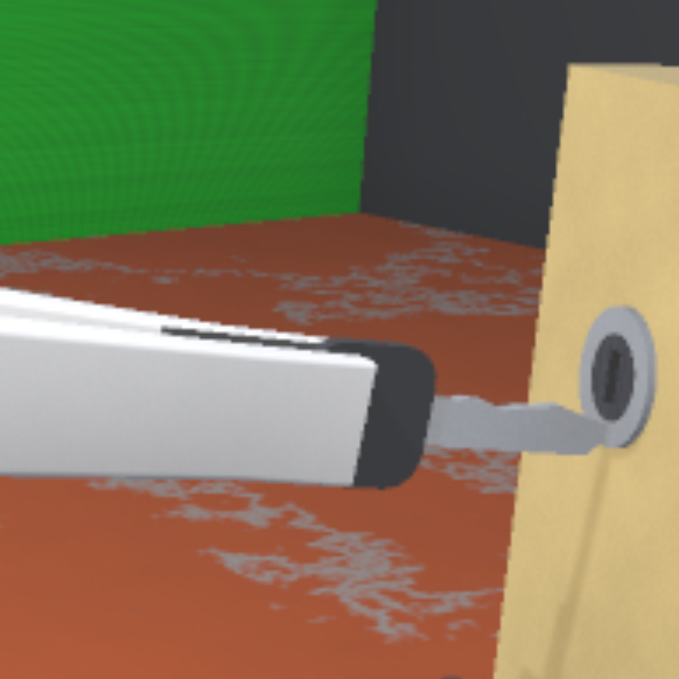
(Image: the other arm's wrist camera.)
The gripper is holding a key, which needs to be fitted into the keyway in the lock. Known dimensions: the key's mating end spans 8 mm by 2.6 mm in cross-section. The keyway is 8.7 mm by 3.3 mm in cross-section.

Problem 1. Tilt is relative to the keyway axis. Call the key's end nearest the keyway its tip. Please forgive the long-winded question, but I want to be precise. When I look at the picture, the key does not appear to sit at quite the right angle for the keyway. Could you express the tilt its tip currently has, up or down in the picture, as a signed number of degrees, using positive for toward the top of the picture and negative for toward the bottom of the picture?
-5°
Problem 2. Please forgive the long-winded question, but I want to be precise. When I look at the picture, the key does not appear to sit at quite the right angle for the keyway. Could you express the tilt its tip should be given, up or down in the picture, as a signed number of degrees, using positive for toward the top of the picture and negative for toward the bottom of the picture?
+5°
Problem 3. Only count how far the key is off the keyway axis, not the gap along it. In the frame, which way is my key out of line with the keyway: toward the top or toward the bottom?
bottom
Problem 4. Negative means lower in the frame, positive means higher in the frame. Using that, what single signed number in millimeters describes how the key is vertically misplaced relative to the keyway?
-8.4 mm
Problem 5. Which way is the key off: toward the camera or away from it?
Away from the camera, 2.3 mm.
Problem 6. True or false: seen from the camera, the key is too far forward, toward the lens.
False
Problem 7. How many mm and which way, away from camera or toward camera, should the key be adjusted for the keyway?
2.3 mm toward the camera.
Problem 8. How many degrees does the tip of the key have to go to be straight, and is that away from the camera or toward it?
5°, toward the camera
